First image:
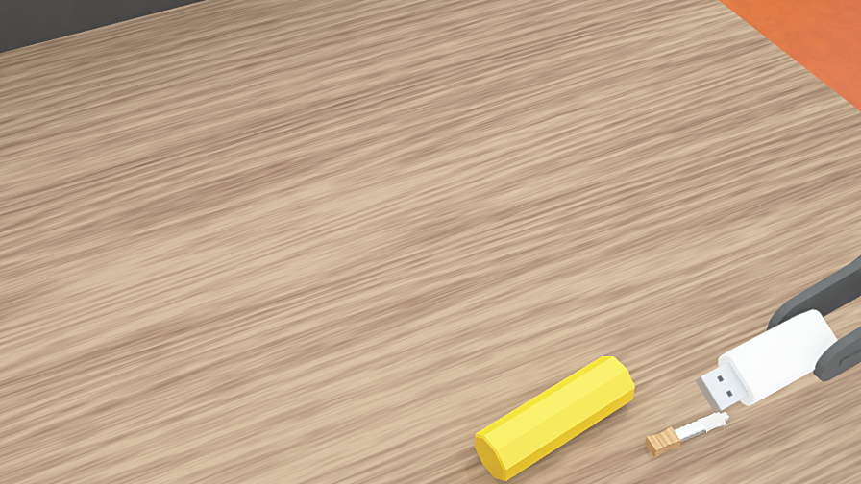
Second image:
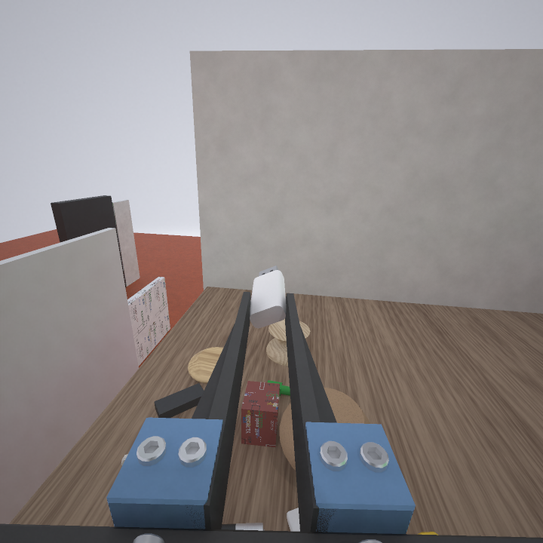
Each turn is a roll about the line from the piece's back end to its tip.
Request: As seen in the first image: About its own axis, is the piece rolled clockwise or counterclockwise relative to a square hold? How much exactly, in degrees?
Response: 25 deg clockwise
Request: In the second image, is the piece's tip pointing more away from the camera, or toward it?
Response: away
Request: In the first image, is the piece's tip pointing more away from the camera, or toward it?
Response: toward
